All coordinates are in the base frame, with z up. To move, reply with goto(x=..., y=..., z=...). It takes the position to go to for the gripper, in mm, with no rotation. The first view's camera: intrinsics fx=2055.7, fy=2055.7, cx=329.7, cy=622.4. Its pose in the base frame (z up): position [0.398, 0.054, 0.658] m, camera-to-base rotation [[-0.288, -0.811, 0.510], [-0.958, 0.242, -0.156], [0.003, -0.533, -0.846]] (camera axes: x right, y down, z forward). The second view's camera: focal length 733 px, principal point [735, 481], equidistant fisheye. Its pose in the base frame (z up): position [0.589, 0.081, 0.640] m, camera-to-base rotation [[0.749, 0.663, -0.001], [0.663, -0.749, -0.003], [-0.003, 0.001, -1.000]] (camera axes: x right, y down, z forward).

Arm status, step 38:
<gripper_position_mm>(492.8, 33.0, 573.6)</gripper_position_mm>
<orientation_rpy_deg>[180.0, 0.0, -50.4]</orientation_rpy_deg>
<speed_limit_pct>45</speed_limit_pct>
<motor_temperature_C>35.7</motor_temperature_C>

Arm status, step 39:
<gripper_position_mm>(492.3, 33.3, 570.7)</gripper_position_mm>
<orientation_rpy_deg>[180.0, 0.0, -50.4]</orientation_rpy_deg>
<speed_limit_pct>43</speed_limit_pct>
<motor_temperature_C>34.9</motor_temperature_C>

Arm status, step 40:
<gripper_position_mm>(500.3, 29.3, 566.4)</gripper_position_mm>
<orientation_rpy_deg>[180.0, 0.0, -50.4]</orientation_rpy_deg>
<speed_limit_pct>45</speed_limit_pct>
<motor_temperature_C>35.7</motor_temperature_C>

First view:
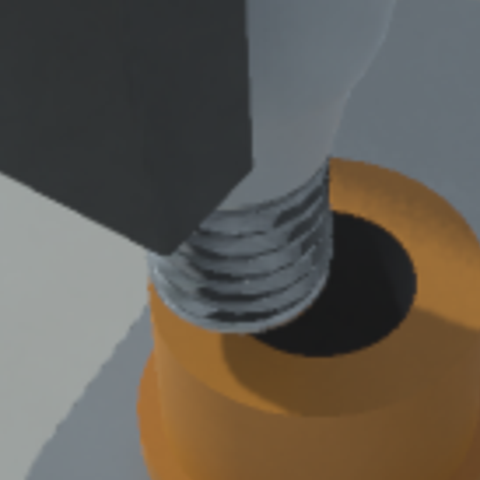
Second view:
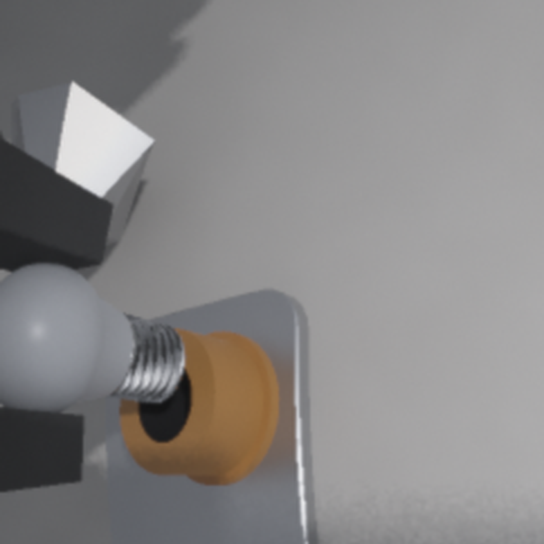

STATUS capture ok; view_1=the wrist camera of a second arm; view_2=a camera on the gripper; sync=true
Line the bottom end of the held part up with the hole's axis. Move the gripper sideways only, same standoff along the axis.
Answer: goto(x=501.6, y=22.6, z=566.4)
